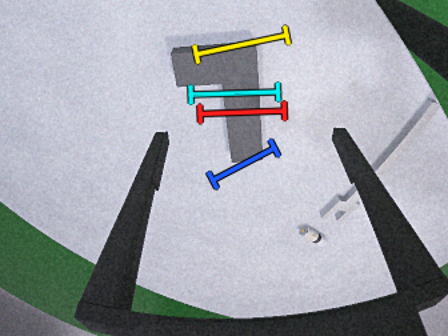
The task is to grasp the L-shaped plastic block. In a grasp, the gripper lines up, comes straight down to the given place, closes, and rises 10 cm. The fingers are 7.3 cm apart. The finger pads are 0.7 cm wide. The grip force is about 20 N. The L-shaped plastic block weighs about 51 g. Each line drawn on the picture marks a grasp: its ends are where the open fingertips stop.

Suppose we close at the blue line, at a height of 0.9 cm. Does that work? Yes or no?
No
